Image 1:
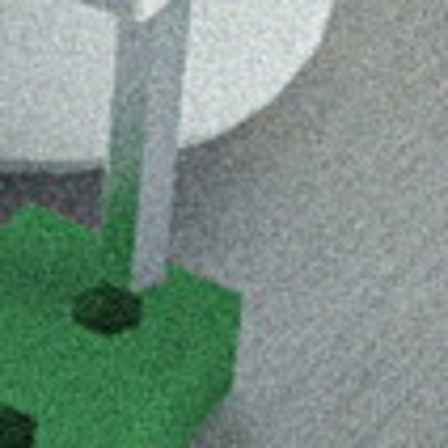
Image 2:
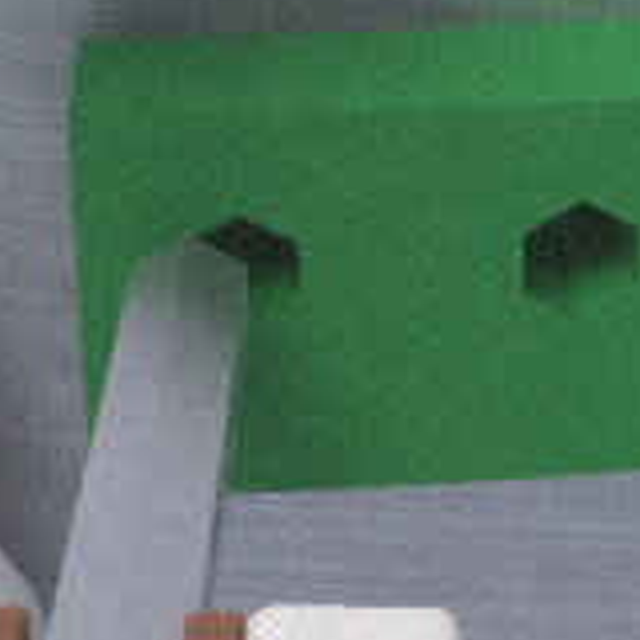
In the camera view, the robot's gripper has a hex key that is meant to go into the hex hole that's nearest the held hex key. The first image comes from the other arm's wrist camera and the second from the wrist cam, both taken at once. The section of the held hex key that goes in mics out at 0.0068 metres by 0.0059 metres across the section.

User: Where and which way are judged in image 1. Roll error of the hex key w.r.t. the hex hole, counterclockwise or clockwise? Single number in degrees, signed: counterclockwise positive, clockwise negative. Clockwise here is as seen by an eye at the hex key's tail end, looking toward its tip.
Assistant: 0.0

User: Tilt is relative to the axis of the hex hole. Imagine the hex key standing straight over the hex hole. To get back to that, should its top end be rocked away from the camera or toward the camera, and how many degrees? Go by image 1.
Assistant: Toward the camera, 5.9 degrees.

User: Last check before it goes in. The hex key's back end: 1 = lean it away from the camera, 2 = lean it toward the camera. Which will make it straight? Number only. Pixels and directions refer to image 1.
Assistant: 2

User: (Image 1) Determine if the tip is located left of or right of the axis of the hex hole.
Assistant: right

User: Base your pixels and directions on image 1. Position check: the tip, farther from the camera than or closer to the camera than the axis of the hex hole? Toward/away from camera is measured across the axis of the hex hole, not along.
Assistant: farther

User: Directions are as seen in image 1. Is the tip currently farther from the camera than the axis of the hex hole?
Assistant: yes
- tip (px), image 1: (130,273)
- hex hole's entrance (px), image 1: (107,310)
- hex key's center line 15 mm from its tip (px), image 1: (143,133)
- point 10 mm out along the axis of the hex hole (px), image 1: (113,226)
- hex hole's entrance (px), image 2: (240,276)
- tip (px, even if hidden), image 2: (192,289)
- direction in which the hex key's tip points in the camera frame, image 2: [0.00, -0.27, 0.96]
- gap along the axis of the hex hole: 0.3 cm
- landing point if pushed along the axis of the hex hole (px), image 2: (192,265)
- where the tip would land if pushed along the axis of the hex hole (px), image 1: (128,297)

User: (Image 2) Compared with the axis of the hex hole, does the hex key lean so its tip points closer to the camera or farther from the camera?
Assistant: closer

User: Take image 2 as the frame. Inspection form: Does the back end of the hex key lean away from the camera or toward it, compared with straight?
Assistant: The back end leans 2.0° away from the camera.
